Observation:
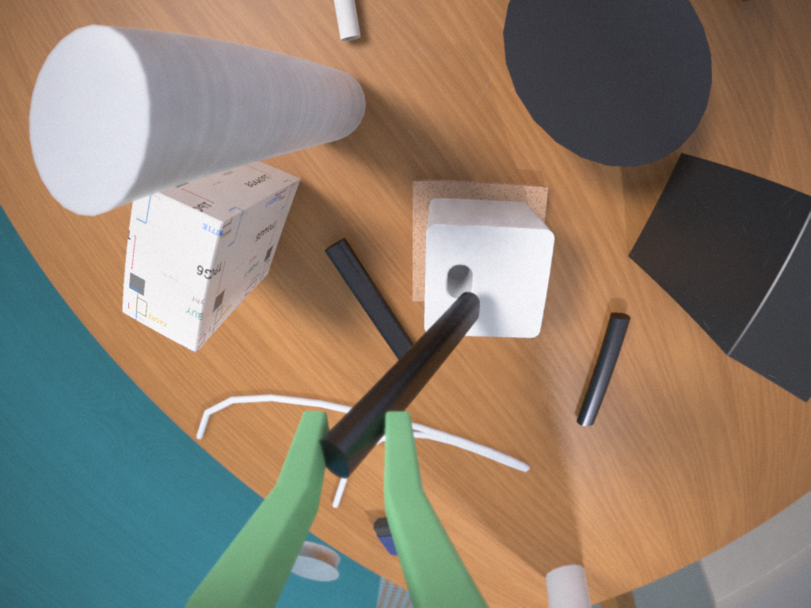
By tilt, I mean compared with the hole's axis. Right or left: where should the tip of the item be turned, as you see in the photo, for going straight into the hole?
left
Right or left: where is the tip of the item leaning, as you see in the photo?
right
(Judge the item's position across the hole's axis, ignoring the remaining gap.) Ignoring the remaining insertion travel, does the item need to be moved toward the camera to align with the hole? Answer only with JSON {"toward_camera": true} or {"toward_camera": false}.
{"toward_camera": true}
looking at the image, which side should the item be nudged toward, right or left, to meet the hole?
left
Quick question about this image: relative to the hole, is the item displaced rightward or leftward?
It's displaced rightward.
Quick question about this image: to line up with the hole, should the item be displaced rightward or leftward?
It should be displaced leftward.
